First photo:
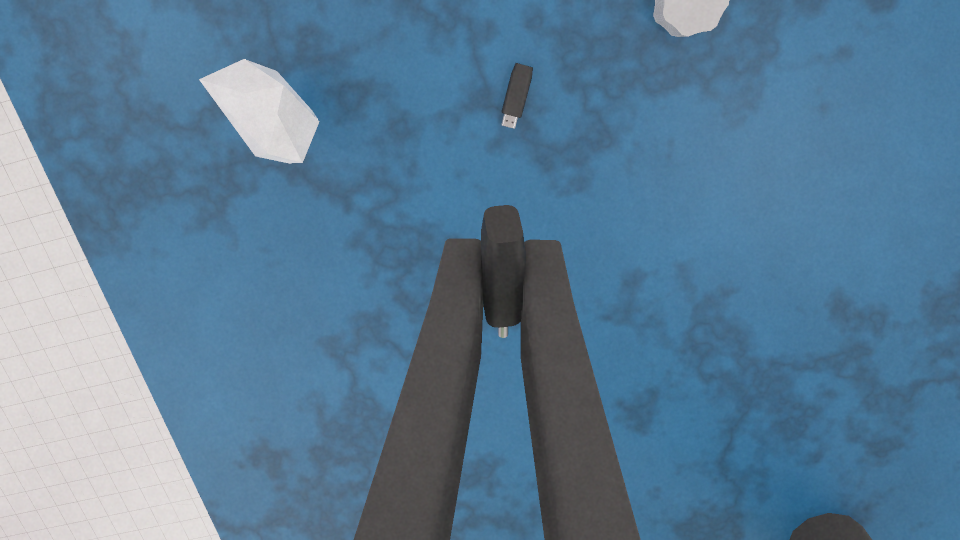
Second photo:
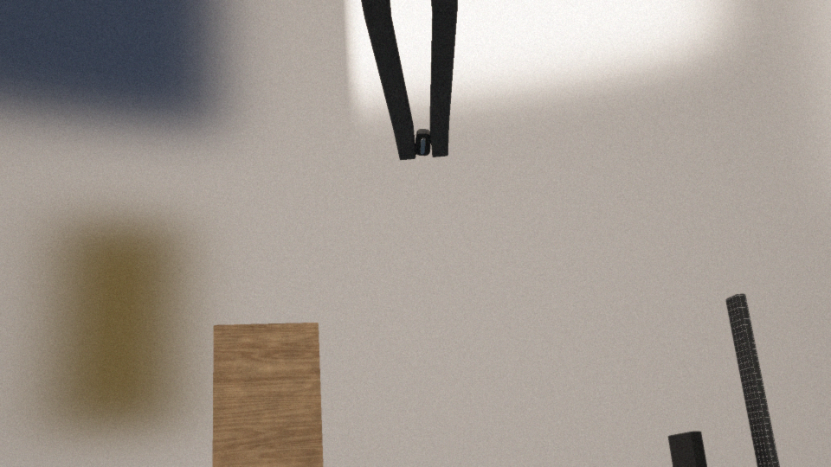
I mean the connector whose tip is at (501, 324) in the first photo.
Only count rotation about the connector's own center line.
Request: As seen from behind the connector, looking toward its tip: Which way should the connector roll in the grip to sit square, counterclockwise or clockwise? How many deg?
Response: 9.4 degrees clockwise
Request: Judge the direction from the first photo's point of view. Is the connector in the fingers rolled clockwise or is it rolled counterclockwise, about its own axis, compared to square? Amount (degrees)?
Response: 9.4 degrees counterclockwise
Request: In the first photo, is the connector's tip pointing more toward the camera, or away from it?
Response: Away
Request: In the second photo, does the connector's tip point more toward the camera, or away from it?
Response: Toward
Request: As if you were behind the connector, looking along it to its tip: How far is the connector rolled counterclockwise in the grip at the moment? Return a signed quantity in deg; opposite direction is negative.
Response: +9.4
